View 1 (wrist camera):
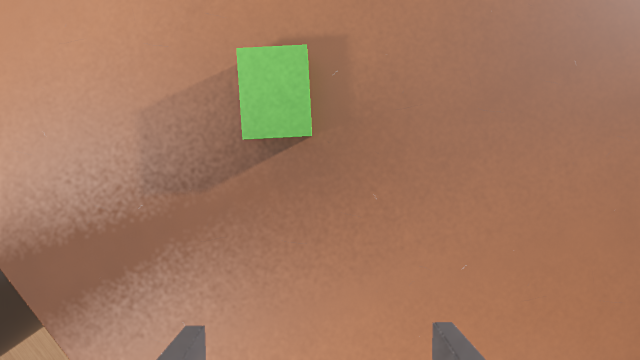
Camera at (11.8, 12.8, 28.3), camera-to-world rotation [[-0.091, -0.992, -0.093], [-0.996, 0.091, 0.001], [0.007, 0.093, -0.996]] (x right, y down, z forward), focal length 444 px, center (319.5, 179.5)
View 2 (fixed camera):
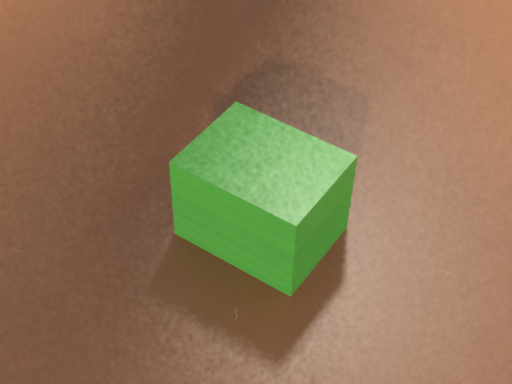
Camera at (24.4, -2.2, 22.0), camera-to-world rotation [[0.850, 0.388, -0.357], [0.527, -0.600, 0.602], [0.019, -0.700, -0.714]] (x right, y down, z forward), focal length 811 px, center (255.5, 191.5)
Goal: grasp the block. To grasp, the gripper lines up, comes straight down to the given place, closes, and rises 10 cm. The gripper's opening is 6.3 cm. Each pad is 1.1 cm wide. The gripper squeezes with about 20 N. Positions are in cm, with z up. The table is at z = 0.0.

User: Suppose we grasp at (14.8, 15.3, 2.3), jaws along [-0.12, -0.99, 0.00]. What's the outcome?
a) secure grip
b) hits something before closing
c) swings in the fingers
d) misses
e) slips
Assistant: a
